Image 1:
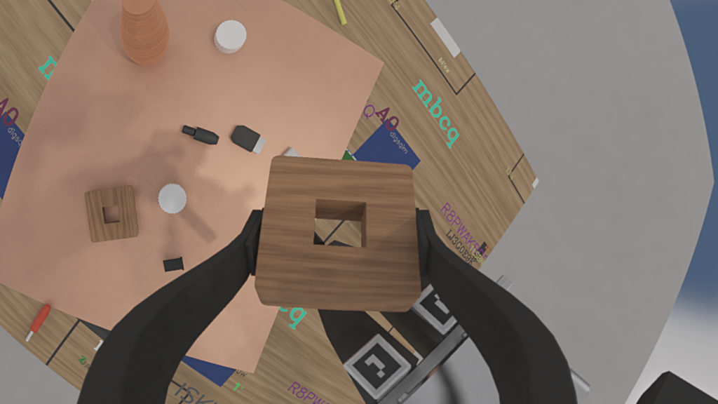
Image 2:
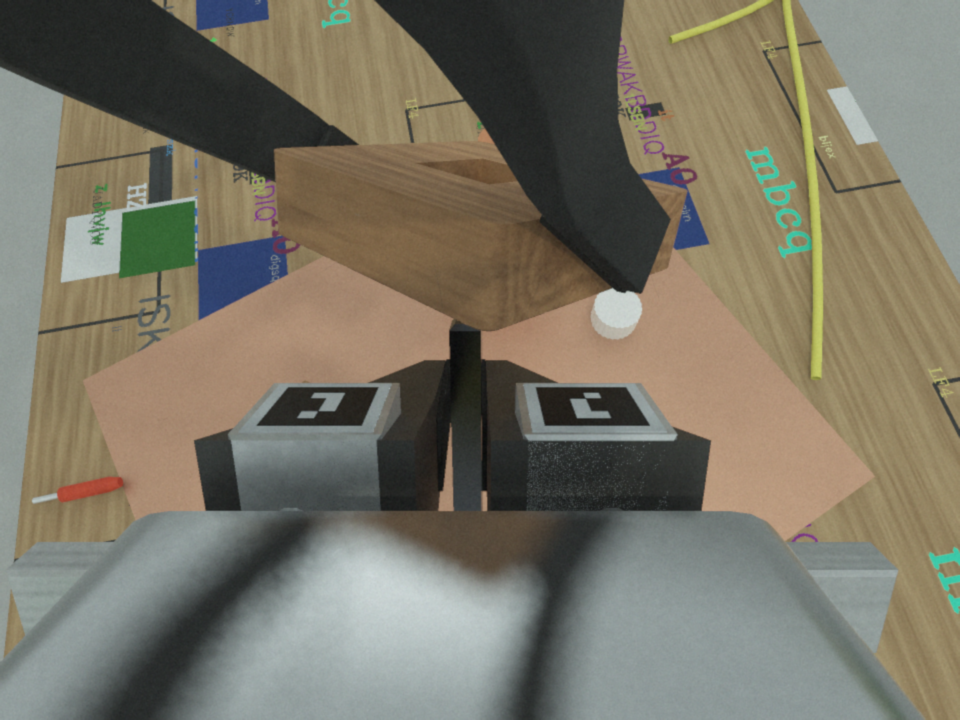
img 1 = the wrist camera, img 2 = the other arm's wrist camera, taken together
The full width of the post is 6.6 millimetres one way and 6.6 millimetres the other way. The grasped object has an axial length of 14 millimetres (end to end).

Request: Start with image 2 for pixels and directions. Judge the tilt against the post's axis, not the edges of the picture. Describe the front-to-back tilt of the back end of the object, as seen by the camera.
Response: Leaning toward the camera
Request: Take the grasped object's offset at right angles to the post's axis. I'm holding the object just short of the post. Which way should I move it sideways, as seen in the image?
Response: Left.
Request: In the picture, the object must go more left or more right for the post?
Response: More left
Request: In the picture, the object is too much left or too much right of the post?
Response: Too much right
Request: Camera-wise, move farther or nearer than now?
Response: Farther
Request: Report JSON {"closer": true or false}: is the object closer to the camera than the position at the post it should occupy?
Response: {"closer": true}
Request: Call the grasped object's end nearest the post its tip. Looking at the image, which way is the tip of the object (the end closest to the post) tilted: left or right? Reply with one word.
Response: left
